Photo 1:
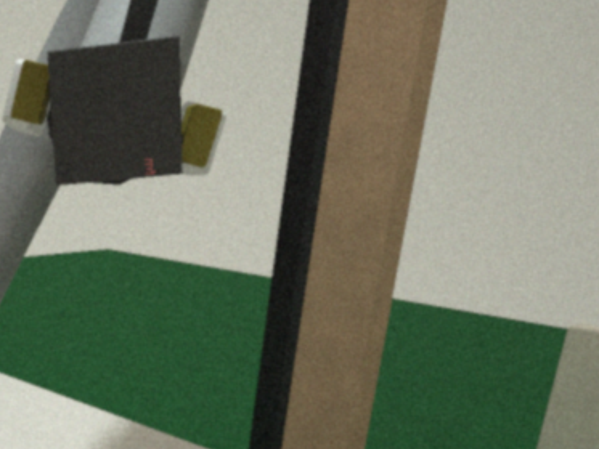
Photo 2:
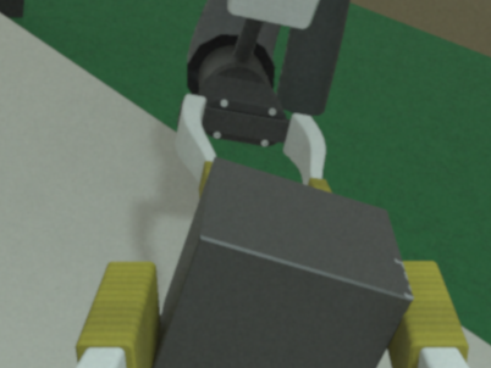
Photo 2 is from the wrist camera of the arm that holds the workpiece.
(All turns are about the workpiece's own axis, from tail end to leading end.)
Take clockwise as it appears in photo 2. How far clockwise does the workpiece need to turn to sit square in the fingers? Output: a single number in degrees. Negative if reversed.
-19

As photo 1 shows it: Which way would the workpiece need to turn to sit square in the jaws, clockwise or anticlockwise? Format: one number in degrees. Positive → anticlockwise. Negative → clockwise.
-19
